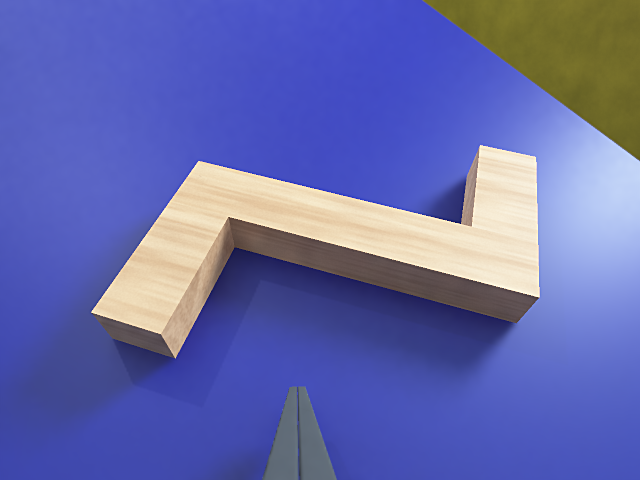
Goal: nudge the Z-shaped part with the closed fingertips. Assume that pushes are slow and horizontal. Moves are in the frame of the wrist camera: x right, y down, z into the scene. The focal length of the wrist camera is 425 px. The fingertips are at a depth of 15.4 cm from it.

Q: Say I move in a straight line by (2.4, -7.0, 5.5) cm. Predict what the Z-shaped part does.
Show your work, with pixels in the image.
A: The push goes from (297, 398) to (351, 213).
In the image, it goes mostly up.
The center of mass is at (348, 237).
The push's line passes through the center of mass.
Pushing up, through the center of mass, slides it with almost no turn.
Answer: It slides along with almost no turn.
